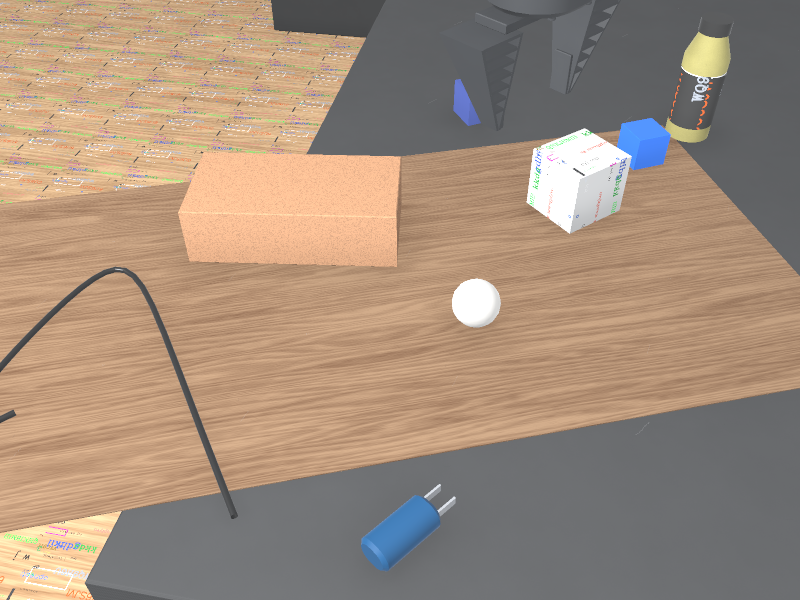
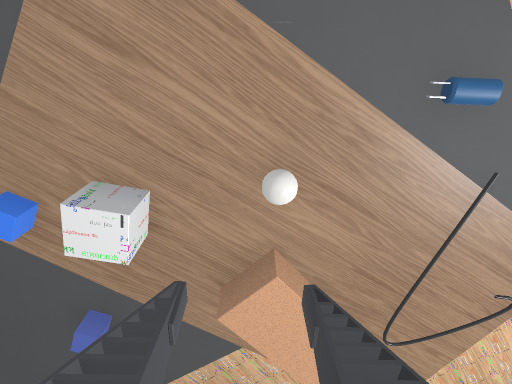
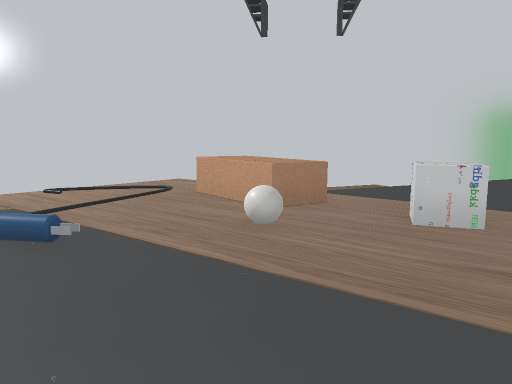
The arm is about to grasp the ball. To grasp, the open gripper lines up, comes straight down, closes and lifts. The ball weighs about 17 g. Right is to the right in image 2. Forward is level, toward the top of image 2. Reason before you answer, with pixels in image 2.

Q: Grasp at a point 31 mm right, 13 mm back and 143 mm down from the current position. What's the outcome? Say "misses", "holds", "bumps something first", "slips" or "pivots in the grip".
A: Open fingertips: (248, 199) and (309, 201)
Their height above the table: 32 mm
Way in: clear.
The fingers overlap it by 5 mm from their tips.
They meet a corner or a slope.
That's too steep for friction to hold.
Answer: slips
